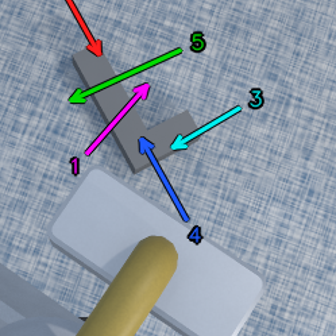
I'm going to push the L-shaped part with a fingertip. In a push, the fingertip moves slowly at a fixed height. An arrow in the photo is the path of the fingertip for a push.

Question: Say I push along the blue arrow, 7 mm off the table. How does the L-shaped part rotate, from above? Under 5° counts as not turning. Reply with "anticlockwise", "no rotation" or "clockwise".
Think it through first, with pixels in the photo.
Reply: The push goes from (186, 219) to (141, 139).
In the photo, it goes mostly up.
The center of mass is at (130, 115).
The push's line passes through the center of mass.
Pushing up, through the center of mass, slides it with almost no turn.
Answer: no rotation
